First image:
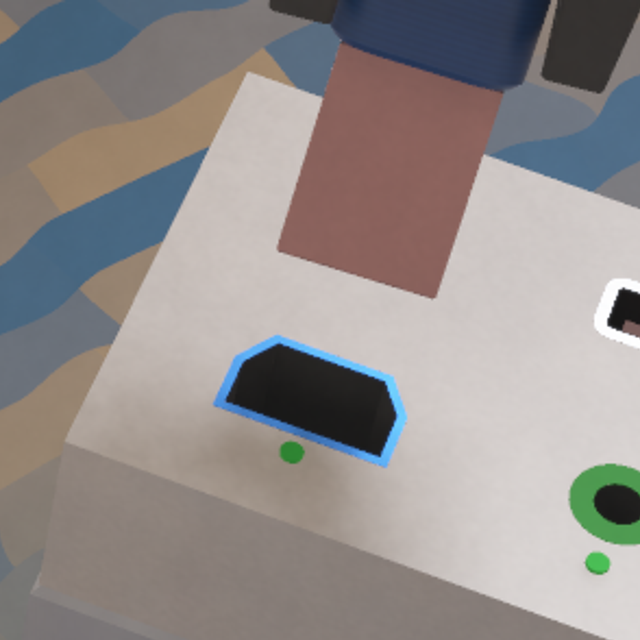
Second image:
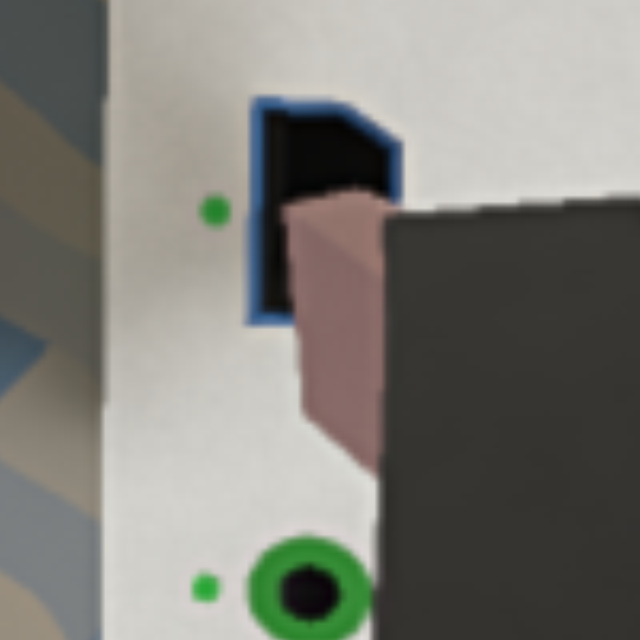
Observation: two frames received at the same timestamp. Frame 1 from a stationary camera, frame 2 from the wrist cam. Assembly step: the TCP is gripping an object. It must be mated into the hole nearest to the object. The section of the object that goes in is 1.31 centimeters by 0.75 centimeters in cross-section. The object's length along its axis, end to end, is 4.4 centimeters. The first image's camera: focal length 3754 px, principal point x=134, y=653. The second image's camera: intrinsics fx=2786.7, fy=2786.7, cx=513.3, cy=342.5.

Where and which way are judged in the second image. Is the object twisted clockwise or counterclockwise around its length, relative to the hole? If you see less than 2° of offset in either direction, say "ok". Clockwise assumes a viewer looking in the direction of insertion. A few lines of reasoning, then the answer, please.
Across its tip, its midline runs from x=292, y=310 to x=410, y=282
Matched to the hole, that would run from x=292, y=303 to x=410, y=289
So it's rolled about 7° counterclockwise
Final answer: counterclockwise

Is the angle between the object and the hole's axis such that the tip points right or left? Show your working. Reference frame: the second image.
Tip at x=351, y=296
10 mm back along its center line: x=427, y=355
If it were straight, that would be at x=340, y=358
The difference has a component of 85.6 px right
At about 18.27 px/mm, that's 85.6 / 18.27 = 4.7 mm
Its back end leans asin(4.7 / 10) = 28° that way, so its tip points left
Final answer: left
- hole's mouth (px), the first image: x=317, y=395
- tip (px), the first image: x=358, y=261
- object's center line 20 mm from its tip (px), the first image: x=434, y=25
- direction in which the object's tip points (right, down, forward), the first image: [-0.27, 0.87, 0.42]
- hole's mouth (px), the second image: x=324, y=216
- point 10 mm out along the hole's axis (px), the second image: x=311, y=269
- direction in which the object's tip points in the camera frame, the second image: [-0.47, -0.34, 0.82]
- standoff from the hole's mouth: 13.9 mm
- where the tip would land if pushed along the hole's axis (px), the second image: x=366, y=221
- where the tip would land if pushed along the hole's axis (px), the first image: x=328, y=374
